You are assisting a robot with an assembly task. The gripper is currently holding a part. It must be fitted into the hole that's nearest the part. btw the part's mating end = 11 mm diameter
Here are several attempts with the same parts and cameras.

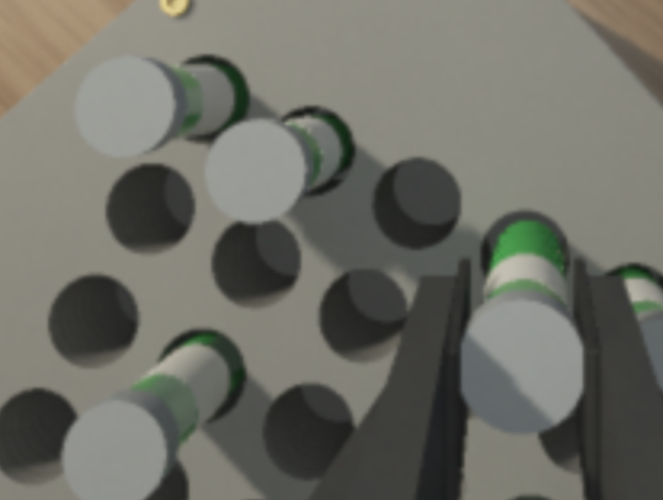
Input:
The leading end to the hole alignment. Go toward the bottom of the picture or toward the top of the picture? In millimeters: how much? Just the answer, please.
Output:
Down, 0.3 mm

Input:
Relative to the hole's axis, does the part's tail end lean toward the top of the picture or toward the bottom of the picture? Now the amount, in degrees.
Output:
0°
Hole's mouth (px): [524, 256]

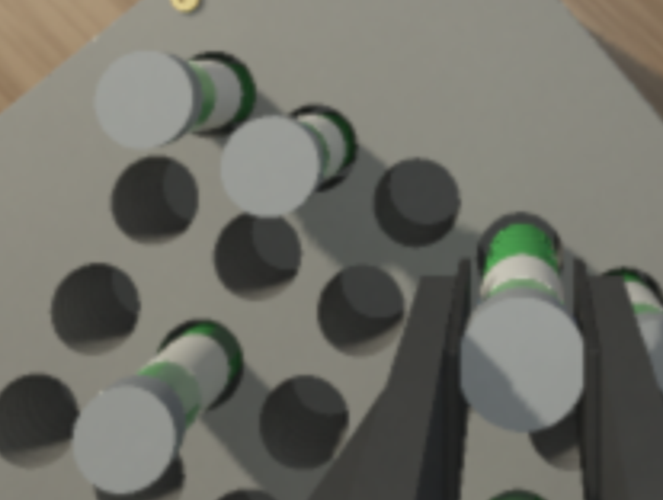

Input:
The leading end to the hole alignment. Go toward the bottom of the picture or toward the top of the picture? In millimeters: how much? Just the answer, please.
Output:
Down, 0.7 mm

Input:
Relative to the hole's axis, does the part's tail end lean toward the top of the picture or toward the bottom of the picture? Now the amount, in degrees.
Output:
0°
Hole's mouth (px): [520, 257]

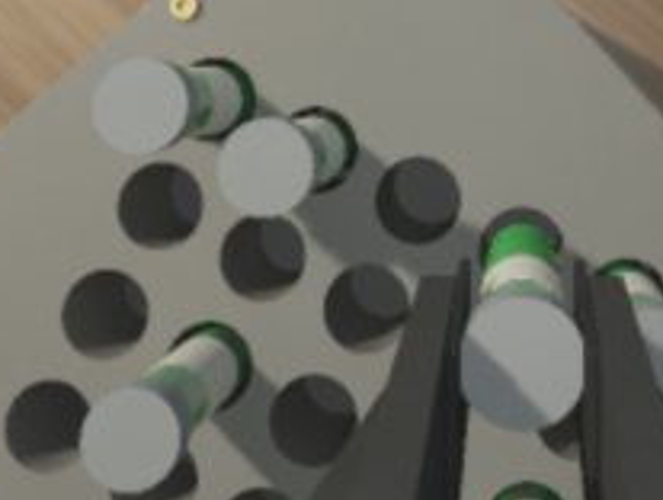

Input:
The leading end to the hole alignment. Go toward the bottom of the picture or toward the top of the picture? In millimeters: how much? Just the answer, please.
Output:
0.0 mm

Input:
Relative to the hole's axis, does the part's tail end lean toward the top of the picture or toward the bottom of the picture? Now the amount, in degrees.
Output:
0°
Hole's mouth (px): [522, 251]

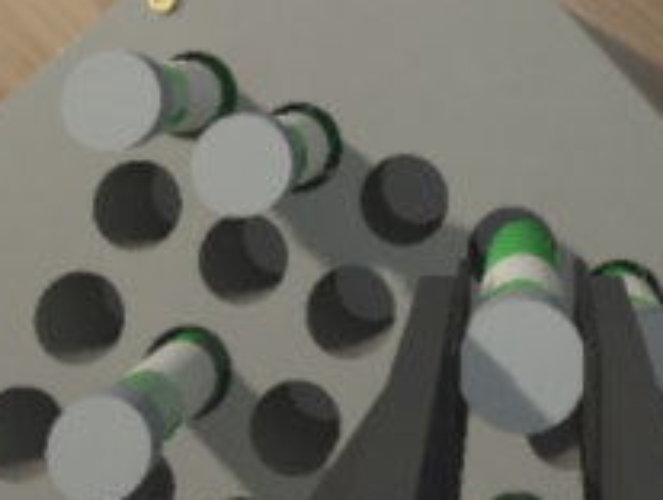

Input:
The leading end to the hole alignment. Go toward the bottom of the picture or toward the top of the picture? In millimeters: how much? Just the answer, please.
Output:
Up, 0.4 mm

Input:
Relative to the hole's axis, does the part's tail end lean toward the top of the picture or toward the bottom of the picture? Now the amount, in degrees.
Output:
Down, 1°
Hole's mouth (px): [511, 252]

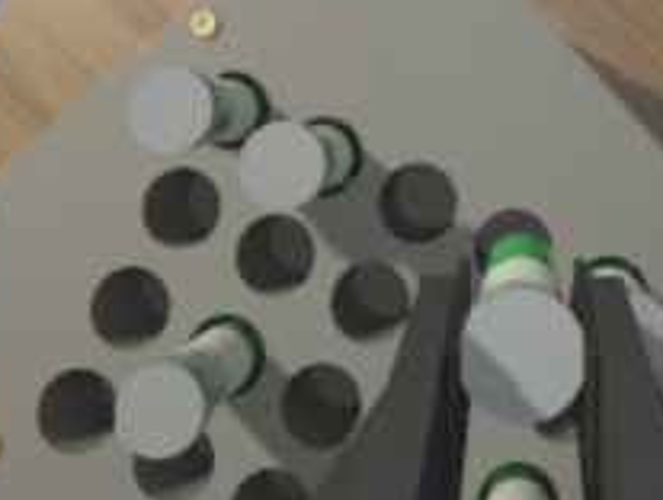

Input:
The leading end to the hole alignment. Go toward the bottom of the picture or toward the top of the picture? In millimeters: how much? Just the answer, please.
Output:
0.0 mm

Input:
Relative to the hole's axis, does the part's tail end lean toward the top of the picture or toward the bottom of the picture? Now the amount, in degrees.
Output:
0°
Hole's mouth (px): [513, 249]

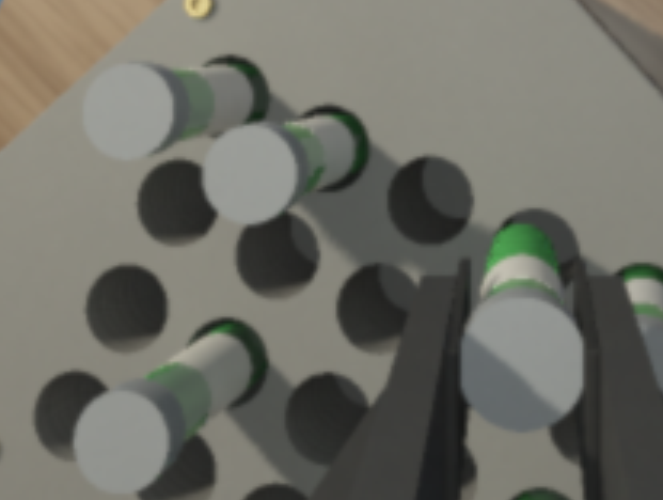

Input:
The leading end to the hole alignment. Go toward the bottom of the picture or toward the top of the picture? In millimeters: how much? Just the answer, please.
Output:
Up, 0.2 mm

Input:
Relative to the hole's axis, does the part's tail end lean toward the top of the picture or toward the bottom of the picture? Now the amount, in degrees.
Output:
Up, 2°
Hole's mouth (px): [535, 254]

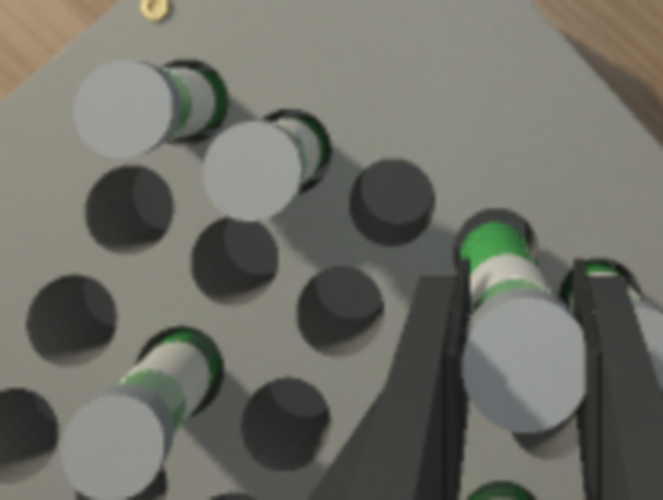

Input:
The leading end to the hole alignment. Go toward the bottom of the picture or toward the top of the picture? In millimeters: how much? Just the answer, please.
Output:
Down, 0.5 mm

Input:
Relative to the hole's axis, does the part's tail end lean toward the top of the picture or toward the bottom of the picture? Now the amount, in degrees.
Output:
0°
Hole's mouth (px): [496, 252]
